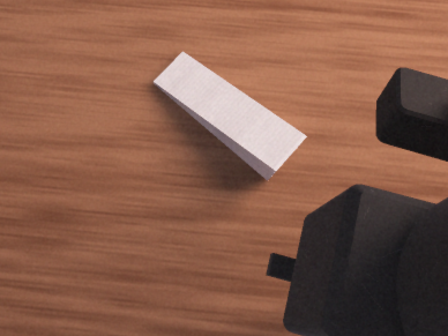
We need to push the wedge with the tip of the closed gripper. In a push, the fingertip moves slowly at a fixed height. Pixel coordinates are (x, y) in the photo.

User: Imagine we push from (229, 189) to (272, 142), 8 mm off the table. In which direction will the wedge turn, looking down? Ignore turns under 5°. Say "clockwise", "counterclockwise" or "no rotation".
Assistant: counterclockwise
